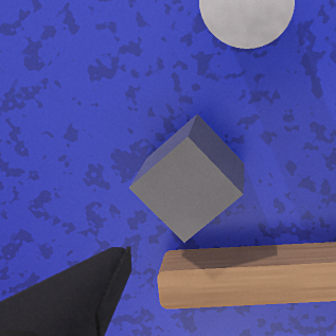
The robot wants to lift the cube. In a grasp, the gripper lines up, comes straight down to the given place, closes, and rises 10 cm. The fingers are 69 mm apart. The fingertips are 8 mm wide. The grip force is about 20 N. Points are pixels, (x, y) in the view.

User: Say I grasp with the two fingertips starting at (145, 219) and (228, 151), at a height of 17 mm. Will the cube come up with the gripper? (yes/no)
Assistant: yes
